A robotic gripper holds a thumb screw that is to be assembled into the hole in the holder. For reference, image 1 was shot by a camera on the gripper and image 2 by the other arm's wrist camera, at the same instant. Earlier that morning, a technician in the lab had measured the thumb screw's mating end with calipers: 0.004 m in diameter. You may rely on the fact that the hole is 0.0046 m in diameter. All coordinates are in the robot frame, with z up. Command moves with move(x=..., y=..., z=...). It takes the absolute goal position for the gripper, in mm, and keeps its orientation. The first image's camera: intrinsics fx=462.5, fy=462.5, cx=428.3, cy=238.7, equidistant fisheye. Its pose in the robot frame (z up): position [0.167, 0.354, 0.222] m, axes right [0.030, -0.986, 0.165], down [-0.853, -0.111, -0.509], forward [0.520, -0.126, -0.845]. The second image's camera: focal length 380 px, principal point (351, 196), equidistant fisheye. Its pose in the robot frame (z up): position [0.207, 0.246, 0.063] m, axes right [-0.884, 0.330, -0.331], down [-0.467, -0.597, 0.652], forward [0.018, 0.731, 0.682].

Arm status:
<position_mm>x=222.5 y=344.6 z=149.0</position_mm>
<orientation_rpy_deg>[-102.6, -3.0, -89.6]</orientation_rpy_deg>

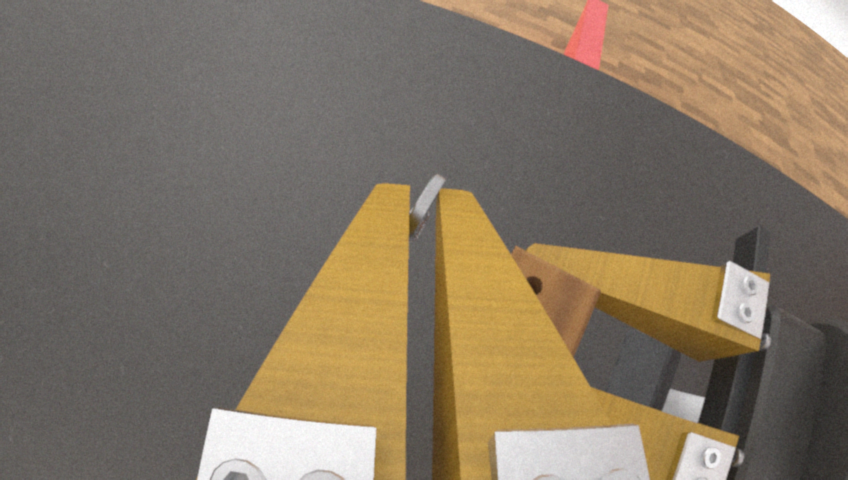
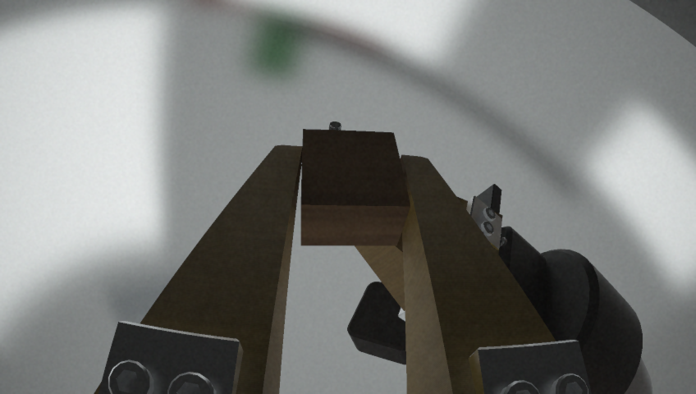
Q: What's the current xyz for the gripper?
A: x=222.5 y=344.6 z=149.0
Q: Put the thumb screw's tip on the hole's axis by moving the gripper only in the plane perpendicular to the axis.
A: move(x=211.6, y=315.5, z=150.3)
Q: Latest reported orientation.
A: [-102.6, -3.0, -89.6]
